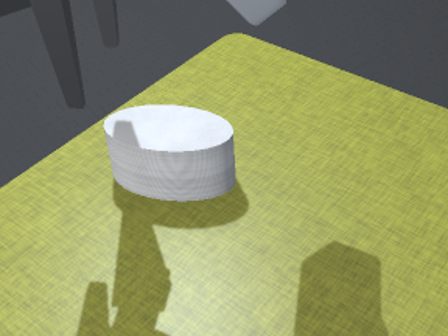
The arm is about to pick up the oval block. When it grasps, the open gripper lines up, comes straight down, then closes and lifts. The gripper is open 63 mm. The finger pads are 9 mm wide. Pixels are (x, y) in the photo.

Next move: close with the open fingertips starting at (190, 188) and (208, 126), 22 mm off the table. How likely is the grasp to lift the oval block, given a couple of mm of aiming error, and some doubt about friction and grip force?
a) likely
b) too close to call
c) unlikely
a
